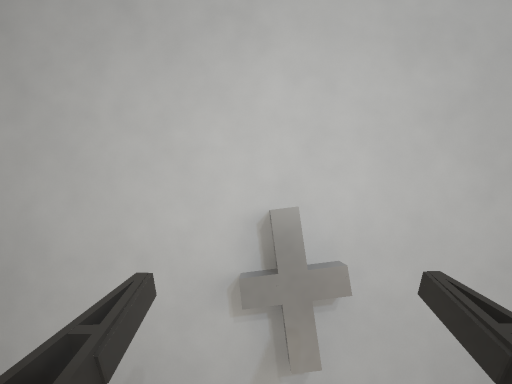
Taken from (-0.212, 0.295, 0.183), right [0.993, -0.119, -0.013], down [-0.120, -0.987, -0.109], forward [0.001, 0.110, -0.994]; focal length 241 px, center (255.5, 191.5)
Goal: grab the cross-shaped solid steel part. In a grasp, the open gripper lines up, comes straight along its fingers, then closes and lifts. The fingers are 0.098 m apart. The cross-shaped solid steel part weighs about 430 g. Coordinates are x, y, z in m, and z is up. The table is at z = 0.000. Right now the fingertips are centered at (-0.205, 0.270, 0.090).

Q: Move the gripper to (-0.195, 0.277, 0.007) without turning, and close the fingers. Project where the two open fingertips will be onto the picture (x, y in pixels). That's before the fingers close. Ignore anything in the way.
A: (216, 239) and (353, 238)

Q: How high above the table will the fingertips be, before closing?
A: 0.007 m

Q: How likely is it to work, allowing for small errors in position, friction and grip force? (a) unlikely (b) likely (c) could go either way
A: b

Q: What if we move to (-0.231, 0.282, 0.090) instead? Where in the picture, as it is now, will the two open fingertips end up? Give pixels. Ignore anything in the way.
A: (84, 257) and (344, 255)

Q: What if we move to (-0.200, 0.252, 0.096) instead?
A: (166, 339) and (455, 338)

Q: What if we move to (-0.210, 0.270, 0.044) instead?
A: (180, 262) and (355, 261)

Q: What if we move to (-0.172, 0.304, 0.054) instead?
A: (238, 192) and (422, 190)

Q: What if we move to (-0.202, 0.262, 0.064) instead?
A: (185, 285) and (392, 284)

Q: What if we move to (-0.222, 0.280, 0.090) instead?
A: (109, 260) and (369, 258)

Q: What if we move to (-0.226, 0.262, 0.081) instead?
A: (114, 303) and (355, 302)

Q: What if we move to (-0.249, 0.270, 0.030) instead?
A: (126, 265) and (284, 265)
